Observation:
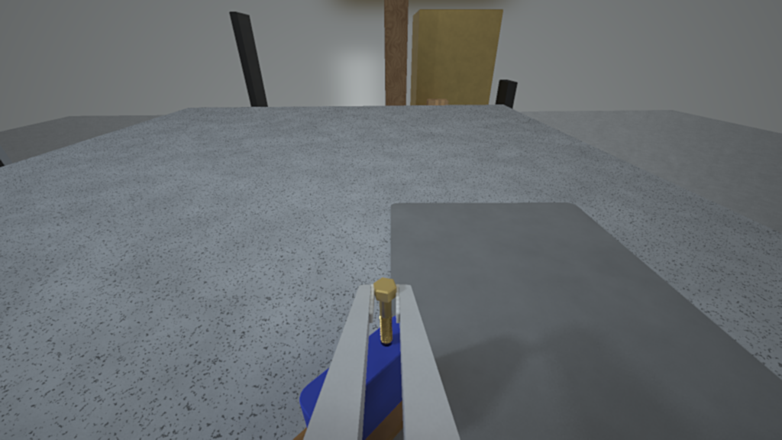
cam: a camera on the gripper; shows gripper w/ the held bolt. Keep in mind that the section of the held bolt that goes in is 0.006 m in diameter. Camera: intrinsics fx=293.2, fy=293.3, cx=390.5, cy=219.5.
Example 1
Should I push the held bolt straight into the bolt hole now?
Yes. It's lined up and straight, so slide it straight in.

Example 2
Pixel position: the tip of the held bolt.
(386, 338)

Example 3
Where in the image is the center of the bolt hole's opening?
(386, 341)

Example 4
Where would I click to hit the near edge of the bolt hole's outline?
(386, 346)

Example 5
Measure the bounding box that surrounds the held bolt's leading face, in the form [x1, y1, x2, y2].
[380, 333, 392, 343]

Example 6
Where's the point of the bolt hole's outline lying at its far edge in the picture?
(386, 336)

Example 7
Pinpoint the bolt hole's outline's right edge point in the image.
(392, 341)

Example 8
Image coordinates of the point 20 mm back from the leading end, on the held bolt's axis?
(385, 310)

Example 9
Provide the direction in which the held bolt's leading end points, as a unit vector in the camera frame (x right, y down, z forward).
[0.01, 0.86, 0.51]

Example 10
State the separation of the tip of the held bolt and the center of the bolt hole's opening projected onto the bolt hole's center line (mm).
2.1

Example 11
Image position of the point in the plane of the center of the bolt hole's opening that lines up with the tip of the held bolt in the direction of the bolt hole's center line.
(386, 341)

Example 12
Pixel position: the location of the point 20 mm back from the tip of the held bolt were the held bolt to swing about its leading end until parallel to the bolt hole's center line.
(386, 310)

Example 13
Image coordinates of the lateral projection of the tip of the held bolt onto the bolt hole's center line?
(386, 338)
